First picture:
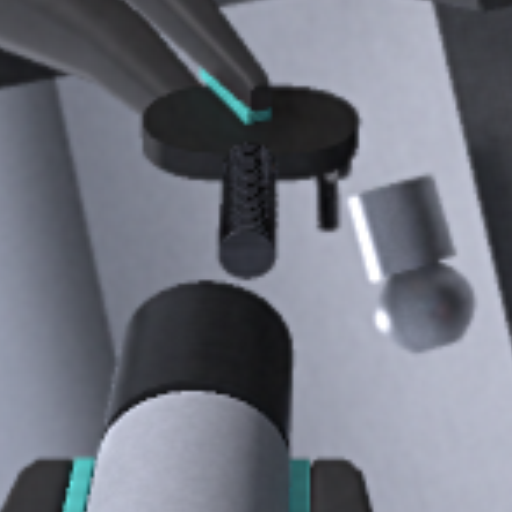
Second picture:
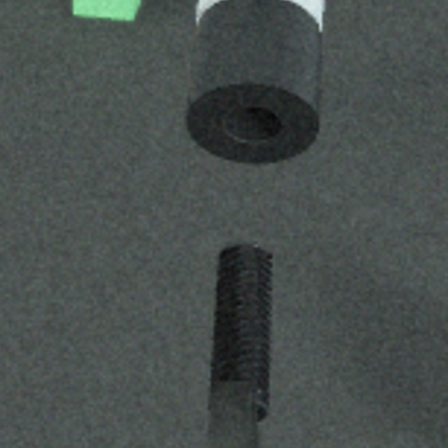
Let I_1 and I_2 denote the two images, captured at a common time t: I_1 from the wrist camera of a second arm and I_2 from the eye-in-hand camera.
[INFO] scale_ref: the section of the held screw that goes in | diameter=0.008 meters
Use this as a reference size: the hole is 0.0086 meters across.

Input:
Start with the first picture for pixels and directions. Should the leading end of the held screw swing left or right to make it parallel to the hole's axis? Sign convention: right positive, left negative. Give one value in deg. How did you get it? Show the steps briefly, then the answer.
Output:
Leading end at (247, 255)
30 mm back along its center line: (250, 146)
If it were straight, that would be at (256, 143)
The difference has a component of 5.3 px left
At about 6.76 px/mm, that's 5.3 / 6.76 = 0.8 mm
Its tail end leans asin(0.8 / 30) = 2° that way, so its leading end points right
Answer: -2
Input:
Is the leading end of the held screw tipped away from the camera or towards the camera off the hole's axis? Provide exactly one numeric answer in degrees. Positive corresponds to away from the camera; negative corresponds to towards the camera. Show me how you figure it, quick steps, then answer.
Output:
Leading end at (247, 255)
30 mm back along its center line: (250, 146)
If it were straight, that would be at (256, 143)
The difference has a component of 4.3 px away from the camera
At about 5.89 px/mm, that's 4.3 / 5.89 = 0.7 mm
Its tail end leans asin(0.7 / 30) = 1° that way, so its leading end points towards the camera
Answer: -1
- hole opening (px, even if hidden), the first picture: (207, 352)
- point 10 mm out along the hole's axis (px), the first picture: (213, 302)
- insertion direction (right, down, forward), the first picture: [0.05, 0.38, -0.92]
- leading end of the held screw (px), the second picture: (245, 255)
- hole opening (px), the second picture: (252, 125)
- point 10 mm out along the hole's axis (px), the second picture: (248, 180)
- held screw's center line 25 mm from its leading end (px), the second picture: (238, 419)
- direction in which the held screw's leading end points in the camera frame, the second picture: [-0.03, -0.76, 0.65]
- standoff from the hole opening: 20.6 mm
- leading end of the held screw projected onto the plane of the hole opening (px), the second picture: (253, 140)
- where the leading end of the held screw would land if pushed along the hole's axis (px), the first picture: (239, 353)
